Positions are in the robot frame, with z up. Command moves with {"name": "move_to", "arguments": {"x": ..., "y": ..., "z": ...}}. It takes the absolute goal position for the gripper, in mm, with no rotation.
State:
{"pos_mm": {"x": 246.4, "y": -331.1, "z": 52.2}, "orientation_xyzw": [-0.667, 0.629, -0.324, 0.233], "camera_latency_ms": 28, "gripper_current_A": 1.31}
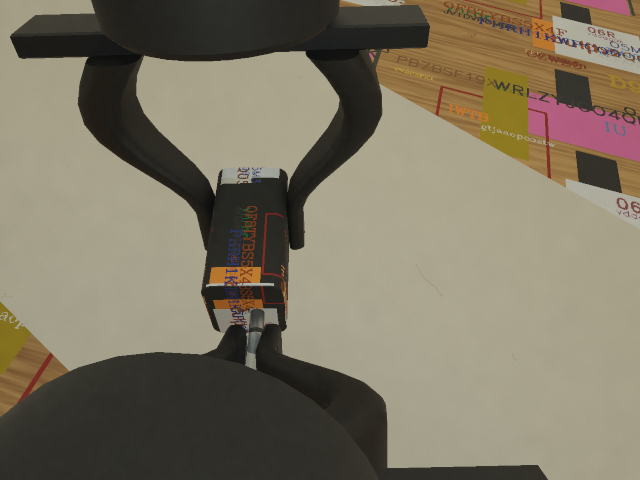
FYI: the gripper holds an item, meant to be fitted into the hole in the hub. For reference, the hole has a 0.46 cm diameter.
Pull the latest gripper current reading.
1.31 A
